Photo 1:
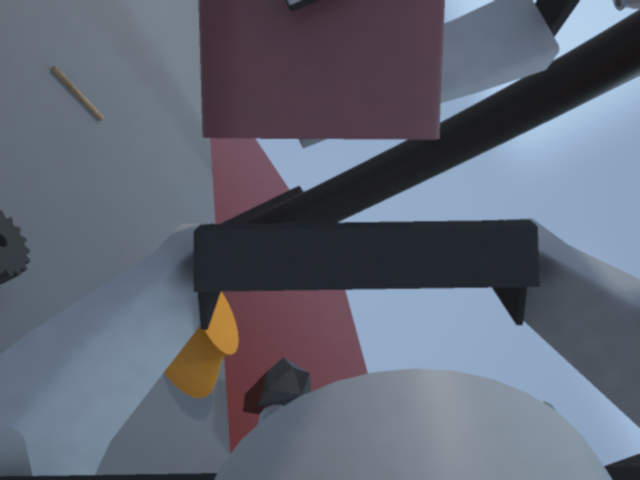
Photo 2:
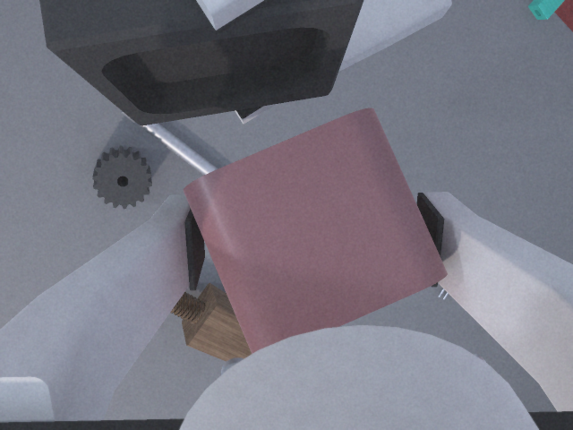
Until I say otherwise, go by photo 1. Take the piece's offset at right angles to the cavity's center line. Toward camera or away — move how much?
12.7 mm away from the camera.
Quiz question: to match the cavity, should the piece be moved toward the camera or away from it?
Away from it
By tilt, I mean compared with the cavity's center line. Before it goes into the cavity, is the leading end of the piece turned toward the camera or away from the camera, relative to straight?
away
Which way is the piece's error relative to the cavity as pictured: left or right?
Left
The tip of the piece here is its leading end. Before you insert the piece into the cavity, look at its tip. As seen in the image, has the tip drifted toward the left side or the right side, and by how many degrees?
The left side, 2 degrees
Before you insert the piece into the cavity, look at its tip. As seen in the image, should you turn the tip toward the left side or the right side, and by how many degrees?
The right side, 2 degrees
